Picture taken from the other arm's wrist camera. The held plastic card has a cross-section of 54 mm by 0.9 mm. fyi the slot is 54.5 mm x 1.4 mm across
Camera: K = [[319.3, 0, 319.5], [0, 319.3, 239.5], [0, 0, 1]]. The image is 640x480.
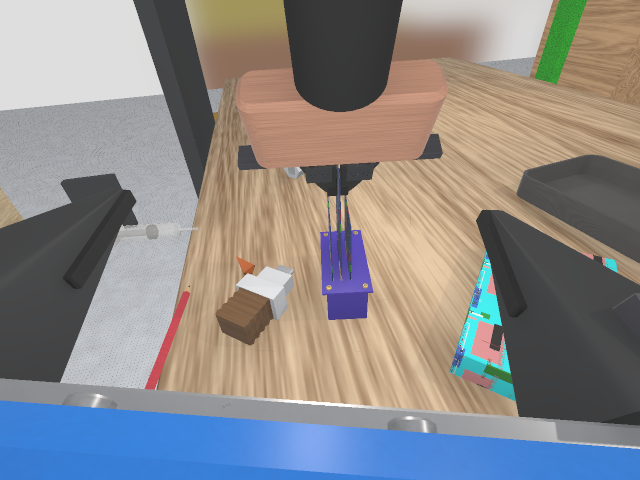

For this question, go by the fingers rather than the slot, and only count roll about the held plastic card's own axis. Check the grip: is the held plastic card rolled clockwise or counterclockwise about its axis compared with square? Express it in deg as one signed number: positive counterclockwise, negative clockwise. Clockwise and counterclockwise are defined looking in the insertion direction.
0
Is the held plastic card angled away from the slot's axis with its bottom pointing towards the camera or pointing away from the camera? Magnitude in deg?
0 degrees
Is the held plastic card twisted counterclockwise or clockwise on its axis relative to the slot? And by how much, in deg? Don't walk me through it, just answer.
0 degrees
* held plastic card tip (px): (339, 254)
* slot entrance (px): (339, 258)
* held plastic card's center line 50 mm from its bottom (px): (338, 204)
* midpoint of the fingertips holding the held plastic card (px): (337, 191)
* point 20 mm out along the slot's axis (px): (338, 240)
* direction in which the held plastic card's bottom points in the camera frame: [0.05, 0.80, 0.60]
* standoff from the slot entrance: 5 mm
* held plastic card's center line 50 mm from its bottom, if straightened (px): (338, 204)
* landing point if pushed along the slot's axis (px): (339, 258)
